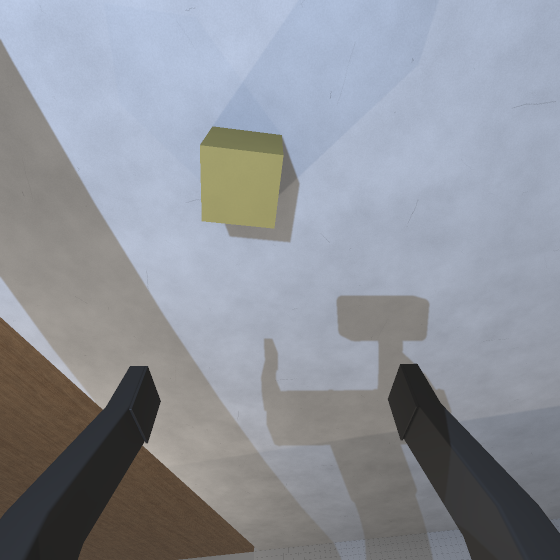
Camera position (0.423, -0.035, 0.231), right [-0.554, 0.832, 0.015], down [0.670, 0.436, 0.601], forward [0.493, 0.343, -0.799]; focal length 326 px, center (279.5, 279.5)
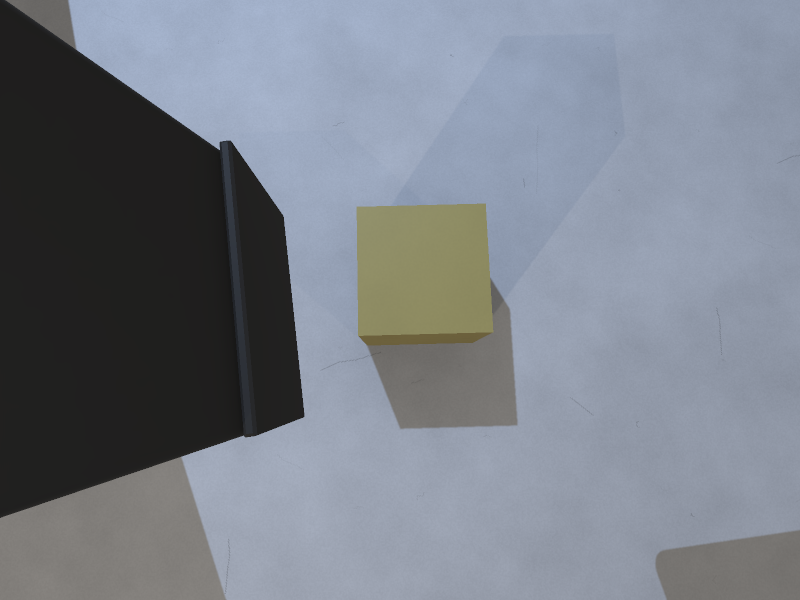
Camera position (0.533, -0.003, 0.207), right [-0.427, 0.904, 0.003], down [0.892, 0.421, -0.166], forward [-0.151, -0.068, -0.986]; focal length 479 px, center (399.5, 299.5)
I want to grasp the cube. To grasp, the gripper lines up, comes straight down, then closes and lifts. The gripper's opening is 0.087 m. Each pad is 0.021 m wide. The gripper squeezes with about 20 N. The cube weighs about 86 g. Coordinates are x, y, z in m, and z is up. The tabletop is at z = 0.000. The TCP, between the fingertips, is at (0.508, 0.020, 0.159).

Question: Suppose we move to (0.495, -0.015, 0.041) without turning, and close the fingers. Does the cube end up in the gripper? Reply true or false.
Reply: true

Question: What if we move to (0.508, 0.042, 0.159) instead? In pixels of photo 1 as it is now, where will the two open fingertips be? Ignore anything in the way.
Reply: (209, 402) and (433, 400)

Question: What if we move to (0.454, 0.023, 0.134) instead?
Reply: (241, 245) and (491, 245)

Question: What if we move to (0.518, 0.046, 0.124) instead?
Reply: (217, 351) and (394, 350)

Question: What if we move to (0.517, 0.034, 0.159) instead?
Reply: (180, 408) and (401, 406)
